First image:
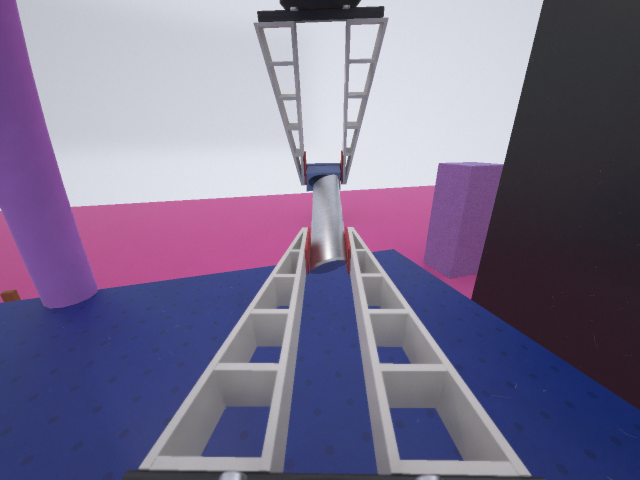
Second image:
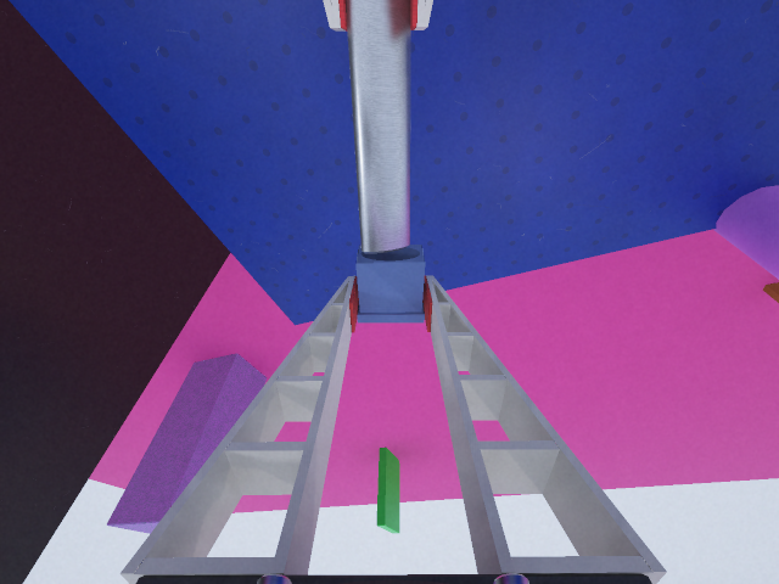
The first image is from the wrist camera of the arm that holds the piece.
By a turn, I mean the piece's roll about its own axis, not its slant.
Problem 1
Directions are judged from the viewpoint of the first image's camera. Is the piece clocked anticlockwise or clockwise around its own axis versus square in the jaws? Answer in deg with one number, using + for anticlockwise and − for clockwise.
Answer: 26
